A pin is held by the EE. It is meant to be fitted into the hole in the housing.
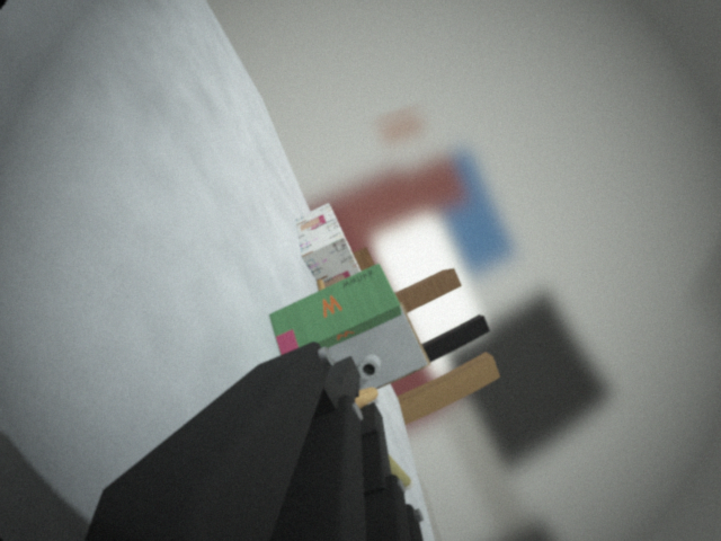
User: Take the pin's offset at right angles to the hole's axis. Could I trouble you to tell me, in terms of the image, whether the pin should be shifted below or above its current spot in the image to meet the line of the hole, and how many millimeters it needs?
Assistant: Above, 12 mm
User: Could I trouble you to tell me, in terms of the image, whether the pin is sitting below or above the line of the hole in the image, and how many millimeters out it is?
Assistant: Below, 12 mm
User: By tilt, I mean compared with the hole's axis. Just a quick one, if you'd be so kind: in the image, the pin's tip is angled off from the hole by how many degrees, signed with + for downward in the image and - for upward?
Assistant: +11°
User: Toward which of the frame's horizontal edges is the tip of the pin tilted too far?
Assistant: Toward the bottom edge
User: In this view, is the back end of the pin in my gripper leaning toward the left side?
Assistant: Yes
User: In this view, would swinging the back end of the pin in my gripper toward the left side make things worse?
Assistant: Yes
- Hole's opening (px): [368, 369]
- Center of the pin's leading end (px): [371, 393]
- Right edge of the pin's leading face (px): [378, 393]
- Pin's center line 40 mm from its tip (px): [359, 399]
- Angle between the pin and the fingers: 23°
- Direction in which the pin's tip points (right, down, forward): [0.16, 0.35, 0.92]
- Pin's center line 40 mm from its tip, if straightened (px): [366, 415]
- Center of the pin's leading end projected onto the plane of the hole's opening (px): [373, 387]
